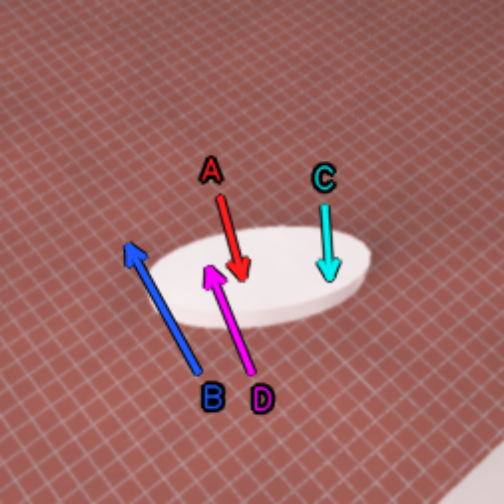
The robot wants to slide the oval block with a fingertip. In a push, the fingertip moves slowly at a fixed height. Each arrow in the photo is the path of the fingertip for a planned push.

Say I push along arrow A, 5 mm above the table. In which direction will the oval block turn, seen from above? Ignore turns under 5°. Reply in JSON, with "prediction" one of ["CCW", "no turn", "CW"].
{"prediction": "CCW"}
